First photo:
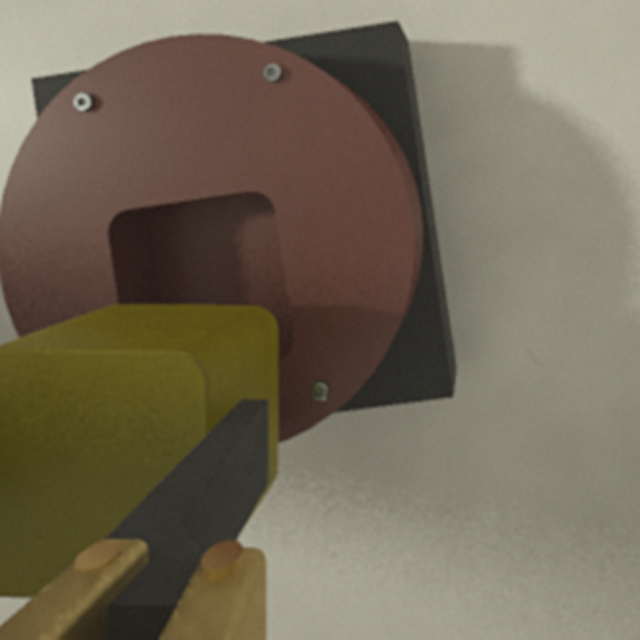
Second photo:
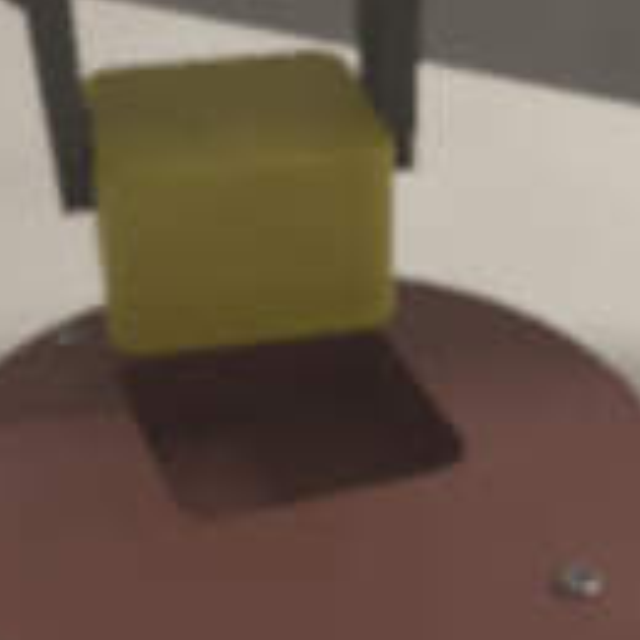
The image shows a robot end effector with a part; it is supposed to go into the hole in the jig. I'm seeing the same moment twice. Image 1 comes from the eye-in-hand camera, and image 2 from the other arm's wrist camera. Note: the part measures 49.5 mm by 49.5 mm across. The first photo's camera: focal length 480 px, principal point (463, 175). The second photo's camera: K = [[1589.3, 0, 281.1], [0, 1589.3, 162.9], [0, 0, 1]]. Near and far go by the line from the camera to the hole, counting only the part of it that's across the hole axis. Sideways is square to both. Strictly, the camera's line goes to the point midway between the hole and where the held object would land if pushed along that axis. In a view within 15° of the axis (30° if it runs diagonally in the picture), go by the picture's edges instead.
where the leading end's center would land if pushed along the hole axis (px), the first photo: (213, 376)

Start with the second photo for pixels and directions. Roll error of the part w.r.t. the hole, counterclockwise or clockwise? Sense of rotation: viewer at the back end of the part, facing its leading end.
clockwise
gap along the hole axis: 12.8 mm
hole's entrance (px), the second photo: (285, 410)
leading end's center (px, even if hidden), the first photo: (187, 397)
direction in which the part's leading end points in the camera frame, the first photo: [0.03, 0.00, 1.00]
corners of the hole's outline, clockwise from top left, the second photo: (110, 364), (368, 314), (480, 461), (184, 529)
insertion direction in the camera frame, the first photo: [0.03, 0.00, 1.00]
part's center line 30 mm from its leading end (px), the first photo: (96, 466)
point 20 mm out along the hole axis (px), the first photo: (153, 303)
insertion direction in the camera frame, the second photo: [0.02, 0.90, 0.43]
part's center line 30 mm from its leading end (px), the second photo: (231, 124)
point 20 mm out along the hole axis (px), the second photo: (282, 310)

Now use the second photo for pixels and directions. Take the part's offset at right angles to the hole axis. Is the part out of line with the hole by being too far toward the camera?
No

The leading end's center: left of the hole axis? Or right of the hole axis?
left
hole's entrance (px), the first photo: (200, 285)
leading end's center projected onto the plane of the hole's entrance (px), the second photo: (239, 333)
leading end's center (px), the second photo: (237, 274)
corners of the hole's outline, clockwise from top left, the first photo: (104, 212), (271, 187), (297, 358), (129, 381)
